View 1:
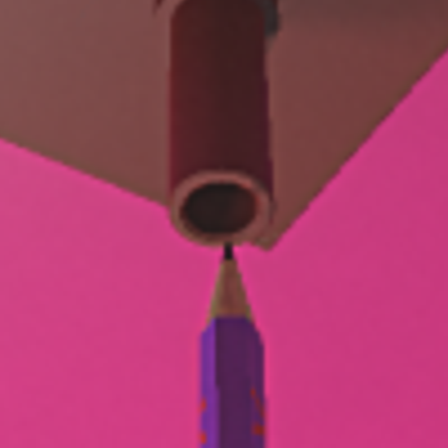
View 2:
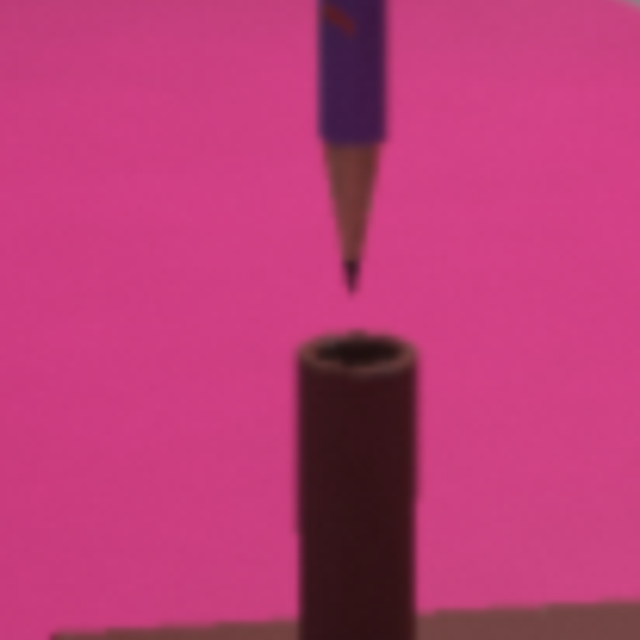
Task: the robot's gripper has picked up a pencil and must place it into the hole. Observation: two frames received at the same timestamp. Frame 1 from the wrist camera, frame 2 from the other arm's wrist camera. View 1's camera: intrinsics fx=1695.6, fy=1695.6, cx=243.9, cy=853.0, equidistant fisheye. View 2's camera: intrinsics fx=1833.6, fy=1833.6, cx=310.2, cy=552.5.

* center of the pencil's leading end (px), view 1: (228, 244)
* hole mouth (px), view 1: (221, 211)
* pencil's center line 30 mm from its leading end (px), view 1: (232, 434)
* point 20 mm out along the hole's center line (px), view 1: (223, 328)
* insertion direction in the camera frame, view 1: [-0.02, -0.89, 0.46]
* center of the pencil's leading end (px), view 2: (351, 295)
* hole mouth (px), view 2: (357, 349)
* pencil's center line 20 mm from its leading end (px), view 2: (352, 90)
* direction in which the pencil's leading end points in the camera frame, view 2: [0.01, 0.90, 0.43]
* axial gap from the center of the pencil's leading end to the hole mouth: 5.8 mm
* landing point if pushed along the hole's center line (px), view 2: (351, 351)
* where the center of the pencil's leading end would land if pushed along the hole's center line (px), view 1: (227, 211)
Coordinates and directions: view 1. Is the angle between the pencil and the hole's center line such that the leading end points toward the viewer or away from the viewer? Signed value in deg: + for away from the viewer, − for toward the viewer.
0
